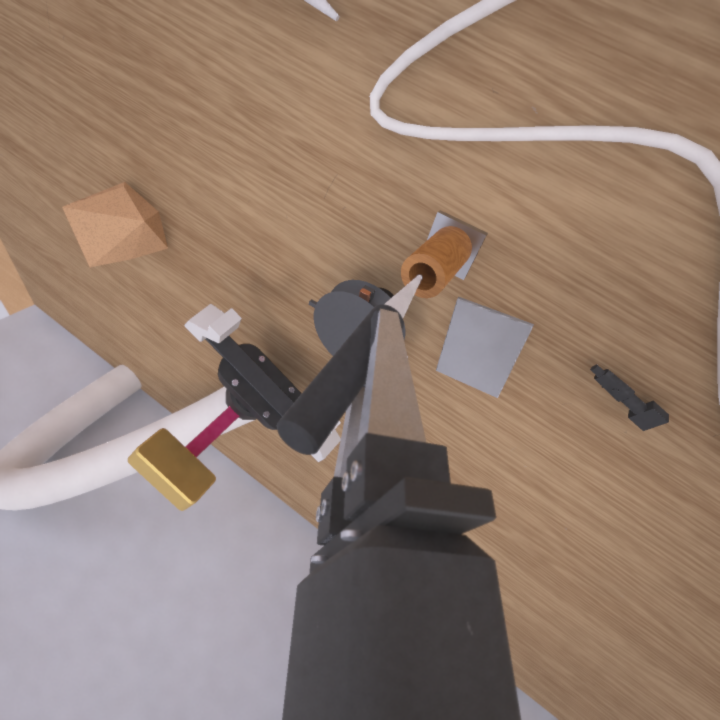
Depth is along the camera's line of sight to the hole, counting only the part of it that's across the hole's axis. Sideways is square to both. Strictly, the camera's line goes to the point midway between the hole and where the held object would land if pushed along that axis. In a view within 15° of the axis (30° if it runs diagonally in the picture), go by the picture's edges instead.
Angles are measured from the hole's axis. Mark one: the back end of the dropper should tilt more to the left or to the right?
left

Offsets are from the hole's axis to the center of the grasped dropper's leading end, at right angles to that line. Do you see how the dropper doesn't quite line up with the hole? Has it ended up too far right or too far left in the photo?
It's ended up too far left.
